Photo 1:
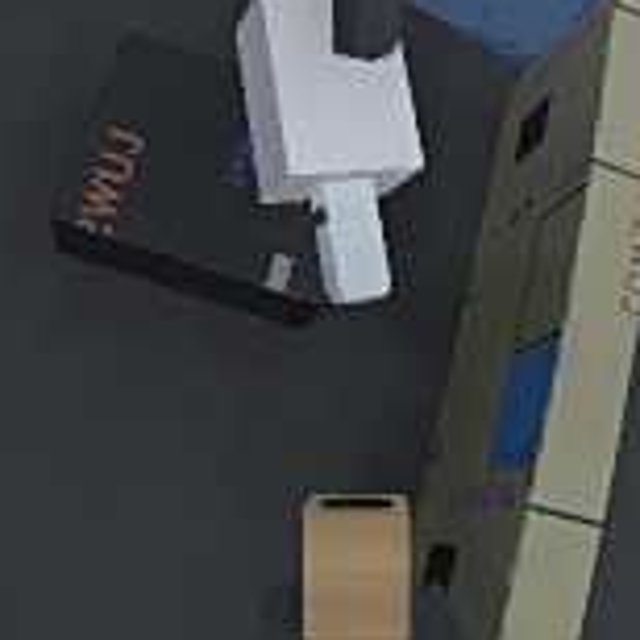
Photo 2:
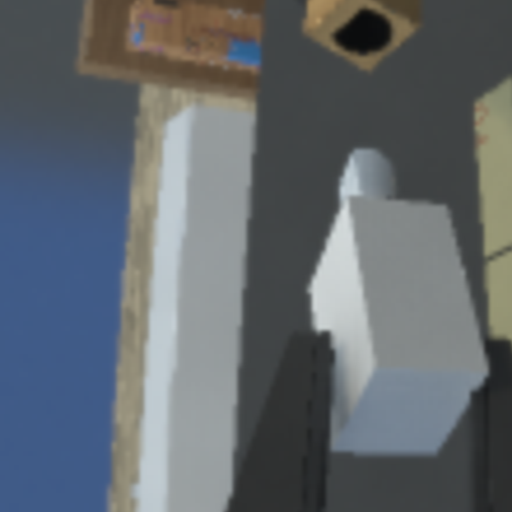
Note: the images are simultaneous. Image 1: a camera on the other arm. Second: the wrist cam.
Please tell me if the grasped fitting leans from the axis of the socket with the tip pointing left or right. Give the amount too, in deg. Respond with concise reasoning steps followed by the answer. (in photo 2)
Tip at x=361, y=165
30 mm back along its center line: x=392, y=336
If it were straight, that would be at x=350, y=347
The difference has a component of 41.7 px right
At about 8.1 px/mm, that's 41.7 / 8.1 = 5.1 mm
Its back end leans asin(5.1 / 30) = 10° that way, so its tip points left
=> left, 10°
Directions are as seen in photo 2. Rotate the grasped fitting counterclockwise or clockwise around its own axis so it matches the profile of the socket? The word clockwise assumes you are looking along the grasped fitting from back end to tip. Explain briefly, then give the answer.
Across its tip, its midline runs from x=343, y=163 to x=379, y=167
Matched to the socket, that would run from x=346, y=158 to x=376, y=172
So it's rolled about 21° counterclockwise
=> clockwise
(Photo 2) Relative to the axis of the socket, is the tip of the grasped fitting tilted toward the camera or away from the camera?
away
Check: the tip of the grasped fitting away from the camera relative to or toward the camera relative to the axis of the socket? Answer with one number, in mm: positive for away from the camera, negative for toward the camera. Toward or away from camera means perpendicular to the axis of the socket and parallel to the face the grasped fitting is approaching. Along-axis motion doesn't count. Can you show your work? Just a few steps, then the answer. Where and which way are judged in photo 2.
Photo 2: tip at x=361, y=165, socket at x=361, y=31
Photo 1: tip at x=360, y=299, socket at x=356, y=503
Let g be the gap along the axis, d the offset away from photo 2's camera, and s the offset to the right in photo 2
s ≈ 1.3 mm
In photo 2 it looks 19.0 mm out along the axis: 0.67 g + 0.74 d = 19.0
In photo 1 it looks 26.5 mm out along the axis: 0.98 g + 0.11 d + 0.16 s = 26.5
Solving: g = 26.7 mm, d = 1.5 mm
=> 1.5
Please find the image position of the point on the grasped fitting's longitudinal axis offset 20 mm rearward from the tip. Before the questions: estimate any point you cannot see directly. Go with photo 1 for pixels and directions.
x=335, y=153
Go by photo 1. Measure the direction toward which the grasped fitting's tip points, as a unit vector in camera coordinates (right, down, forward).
[0.17, 0.98, -0.09]
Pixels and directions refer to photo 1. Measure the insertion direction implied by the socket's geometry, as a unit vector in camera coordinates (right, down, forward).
[0.00, 1.00, 0.00]
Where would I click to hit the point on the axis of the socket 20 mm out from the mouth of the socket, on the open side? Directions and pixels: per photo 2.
x=355, y=123
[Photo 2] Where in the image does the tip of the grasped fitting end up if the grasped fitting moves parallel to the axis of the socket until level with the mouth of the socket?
x=369, y=39
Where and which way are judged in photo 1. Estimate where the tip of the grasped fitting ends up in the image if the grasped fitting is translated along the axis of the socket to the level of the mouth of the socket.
x=360, y=500
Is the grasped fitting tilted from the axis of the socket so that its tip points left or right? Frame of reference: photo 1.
right
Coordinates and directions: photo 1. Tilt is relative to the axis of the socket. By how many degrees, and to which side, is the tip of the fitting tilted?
10° to the right
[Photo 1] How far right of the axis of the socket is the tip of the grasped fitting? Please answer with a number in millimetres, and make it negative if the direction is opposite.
0.5
